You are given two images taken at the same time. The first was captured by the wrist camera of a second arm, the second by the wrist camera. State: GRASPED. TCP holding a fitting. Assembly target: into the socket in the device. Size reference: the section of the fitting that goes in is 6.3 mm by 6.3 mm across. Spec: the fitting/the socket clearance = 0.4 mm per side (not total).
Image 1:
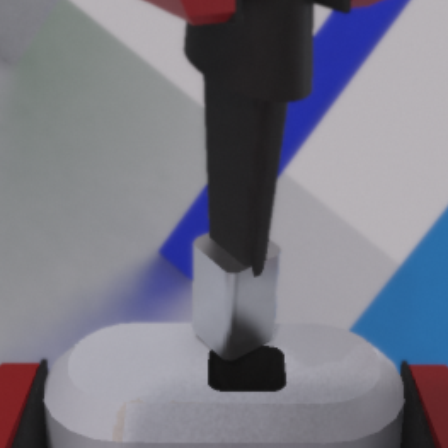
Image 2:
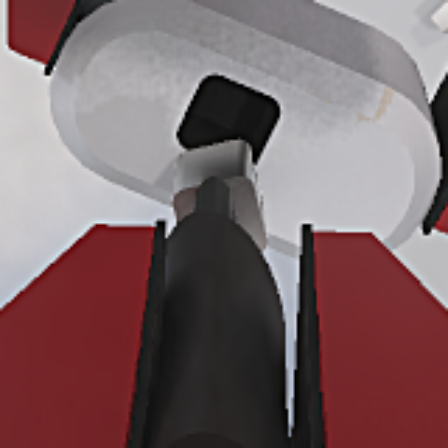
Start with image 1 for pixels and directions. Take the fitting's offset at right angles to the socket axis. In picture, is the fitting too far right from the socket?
No
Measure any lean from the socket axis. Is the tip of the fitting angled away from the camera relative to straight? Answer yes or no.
yes
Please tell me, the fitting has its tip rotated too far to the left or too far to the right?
Too far to the left.
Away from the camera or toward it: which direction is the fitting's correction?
Toward the camera.
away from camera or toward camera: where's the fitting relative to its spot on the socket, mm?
away from camera, 5 mm
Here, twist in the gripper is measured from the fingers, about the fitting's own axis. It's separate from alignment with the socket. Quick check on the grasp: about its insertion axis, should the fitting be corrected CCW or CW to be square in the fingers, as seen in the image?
CW
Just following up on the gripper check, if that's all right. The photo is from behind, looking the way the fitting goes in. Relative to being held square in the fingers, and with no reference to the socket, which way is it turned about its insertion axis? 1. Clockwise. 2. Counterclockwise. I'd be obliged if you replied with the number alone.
2
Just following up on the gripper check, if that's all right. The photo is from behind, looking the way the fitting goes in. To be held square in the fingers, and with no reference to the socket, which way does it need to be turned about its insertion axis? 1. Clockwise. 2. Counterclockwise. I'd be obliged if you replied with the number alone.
1
